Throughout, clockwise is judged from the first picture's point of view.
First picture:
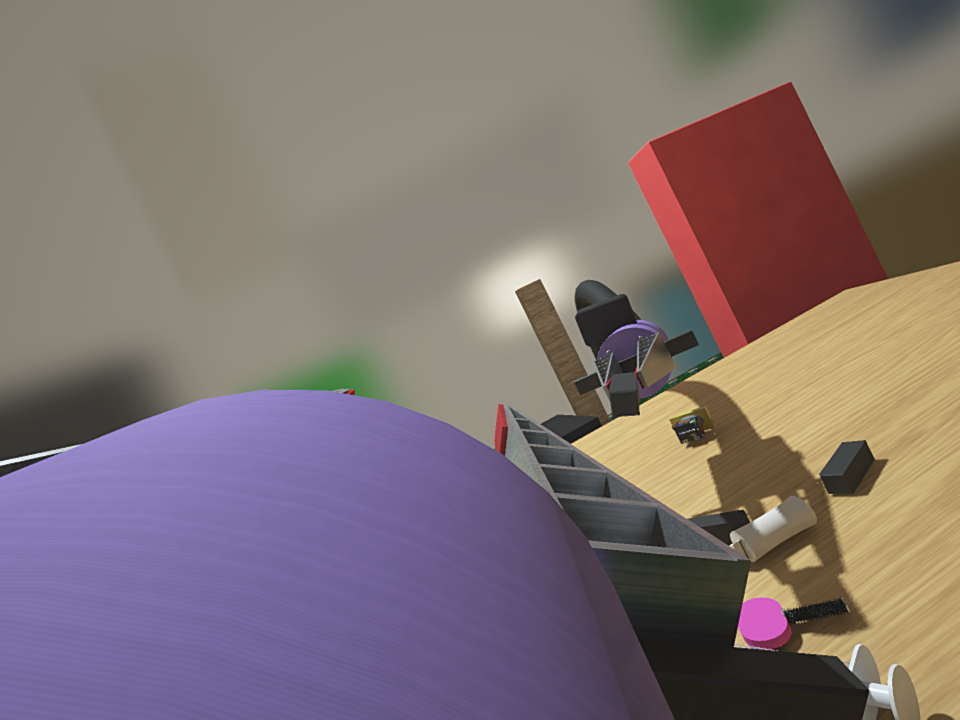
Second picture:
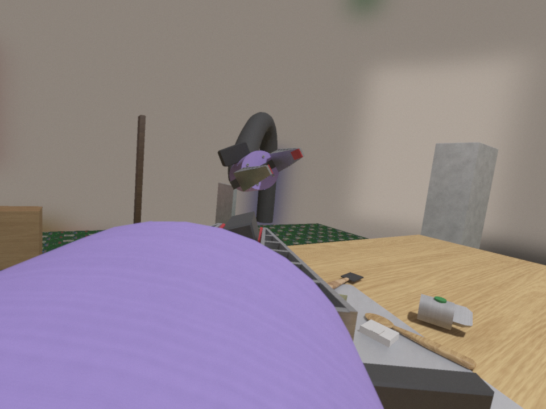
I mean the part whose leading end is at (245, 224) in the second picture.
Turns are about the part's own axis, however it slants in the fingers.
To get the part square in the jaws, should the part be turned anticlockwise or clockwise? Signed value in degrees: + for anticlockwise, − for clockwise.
18
